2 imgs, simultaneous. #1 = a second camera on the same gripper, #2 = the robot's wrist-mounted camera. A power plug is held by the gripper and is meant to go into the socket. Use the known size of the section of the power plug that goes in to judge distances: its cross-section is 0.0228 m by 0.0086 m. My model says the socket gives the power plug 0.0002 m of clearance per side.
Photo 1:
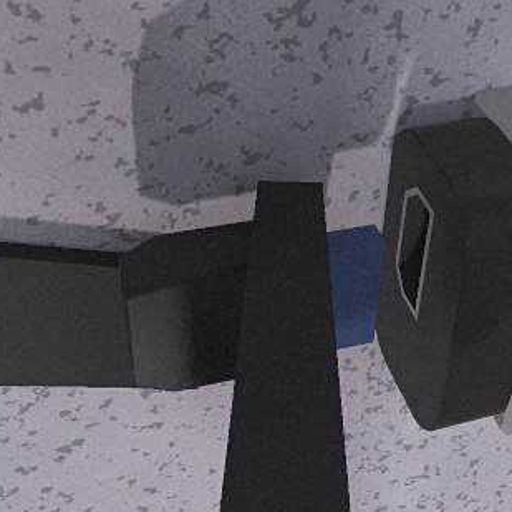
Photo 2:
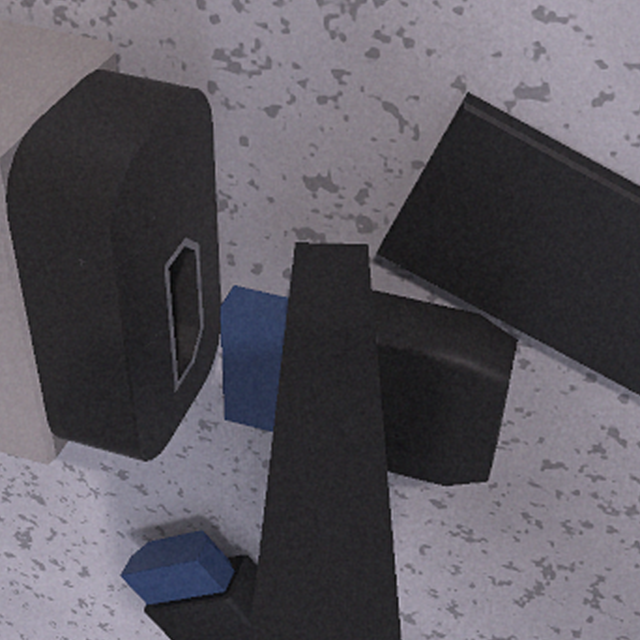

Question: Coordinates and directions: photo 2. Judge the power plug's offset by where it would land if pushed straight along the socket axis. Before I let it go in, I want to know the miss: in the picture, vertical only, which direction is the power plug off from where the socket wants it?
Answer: Down
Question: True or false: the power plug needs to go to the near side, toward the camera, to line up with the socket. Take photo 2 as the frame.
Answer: False
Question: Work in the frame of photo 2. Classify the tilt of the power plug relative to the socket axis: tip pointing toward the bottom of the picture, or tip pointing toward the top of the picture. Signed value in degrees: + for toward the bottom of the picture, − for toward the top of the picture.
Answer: 0
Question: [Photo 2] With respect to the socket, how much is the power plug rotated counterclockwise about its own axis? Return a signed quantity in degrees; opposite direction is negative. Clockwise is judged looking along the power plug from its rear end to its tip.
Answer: 0
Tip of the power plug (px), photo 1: [371, 278]
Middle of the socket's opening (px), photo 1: [412, 248]
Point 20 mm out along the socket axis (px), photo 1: [305, 268]
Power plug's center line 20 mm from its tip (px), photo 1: [257, 298]
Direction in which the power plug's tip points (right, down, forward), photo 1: [0.95, -0.14, 0.29]
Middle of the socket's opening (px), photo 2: [185, 308]
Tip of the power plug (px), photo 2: [232, 346]
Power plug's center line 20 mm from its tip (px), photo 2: [360, 377]
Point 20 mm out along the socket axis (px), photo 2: [308, 338]
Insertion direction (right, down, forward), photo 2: [-0.96, -0.21, 0.18]
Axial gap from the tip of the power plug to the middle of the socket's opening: 9.9 mm
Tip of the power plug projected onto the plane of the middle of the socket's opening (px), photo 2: [170, 331]
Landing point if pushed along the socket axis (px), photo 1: [424, 267]
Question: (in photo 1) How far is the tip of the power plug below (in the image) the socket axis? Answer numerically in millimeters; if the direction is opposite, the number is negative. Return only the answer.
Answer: 3.7
